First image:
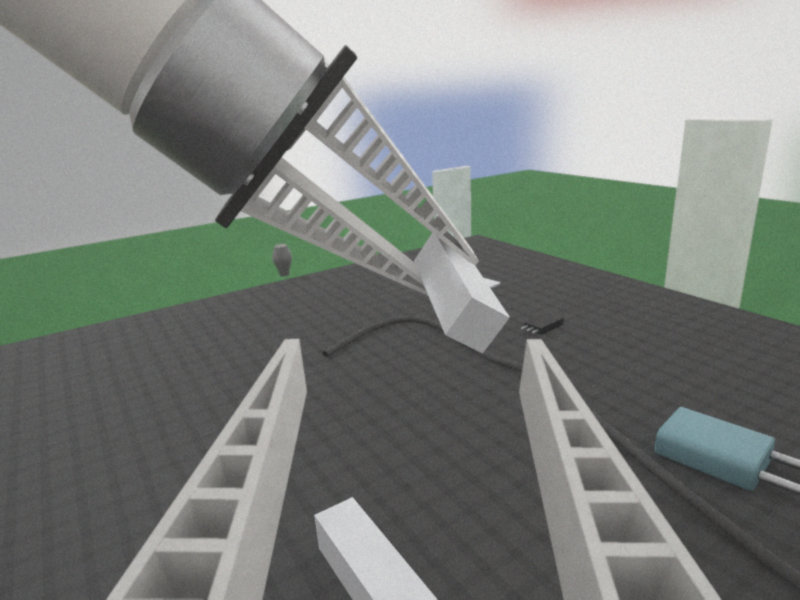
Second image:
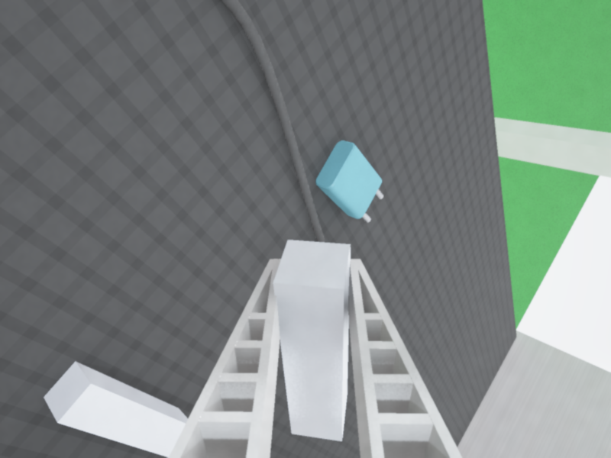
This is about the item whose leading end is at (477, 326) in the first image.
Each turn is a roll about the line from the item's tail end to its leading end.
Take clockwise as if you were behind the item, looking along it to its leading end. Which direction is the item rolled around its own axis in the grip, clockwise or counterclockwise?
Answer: Clockwise

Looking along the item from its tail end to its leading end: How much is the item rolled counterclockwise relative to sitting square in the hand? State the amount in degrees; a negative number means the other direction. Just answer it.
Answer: -9
